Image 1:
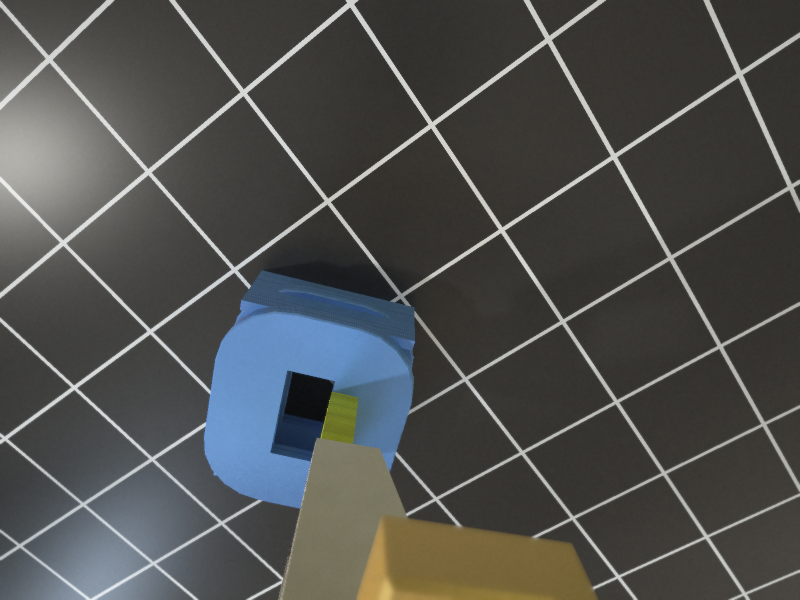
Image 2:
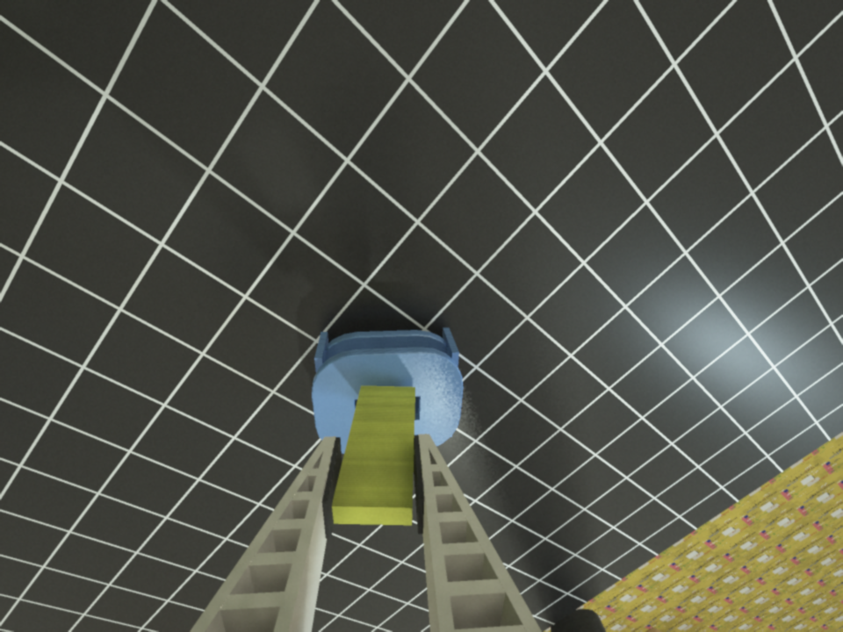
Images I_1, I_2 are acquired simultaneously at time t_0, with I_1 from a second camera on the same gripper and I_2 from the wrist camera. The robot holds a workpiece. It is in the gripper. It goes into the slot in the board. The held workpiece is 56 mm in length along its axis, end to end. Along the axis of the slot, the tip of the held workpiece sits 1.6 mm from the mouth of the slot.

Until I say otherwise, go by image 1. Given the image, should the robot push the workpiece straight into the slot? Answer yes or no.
No. Tilt the workpiece's tail end 7° to the far side, pivoting on its leading end. Shift the workpiece 10.1 mm left. Then guide it straight in.
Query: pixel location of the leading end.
(336, 430)
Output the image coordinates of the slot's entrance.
(301, 418)
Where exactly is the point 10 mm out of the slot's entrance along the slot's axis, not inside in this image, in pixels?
(295, 440)
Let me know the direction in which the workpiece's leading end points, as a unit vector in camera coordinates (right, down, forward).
[-0.01, -0.28, 0.96]
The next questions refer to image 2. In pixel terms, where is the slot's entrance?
(387, 410)
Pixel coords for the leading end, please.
(388, 393)
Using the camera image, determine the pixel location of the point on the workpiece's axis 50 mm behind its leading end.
(374, 496)
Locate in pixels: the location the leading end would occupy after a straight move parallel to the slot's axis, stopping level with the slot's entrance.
(388, 391)
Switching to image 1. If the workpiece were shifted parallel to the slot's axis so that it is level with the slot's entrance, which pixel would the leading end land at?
(336, 426)
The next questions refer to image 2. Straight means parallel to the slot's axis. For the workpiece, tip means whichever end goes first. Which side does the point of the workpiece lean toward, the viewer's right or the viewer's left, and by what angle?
The viewer's right, 7°
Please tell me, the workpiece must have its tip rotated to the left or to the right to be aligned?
To the left.
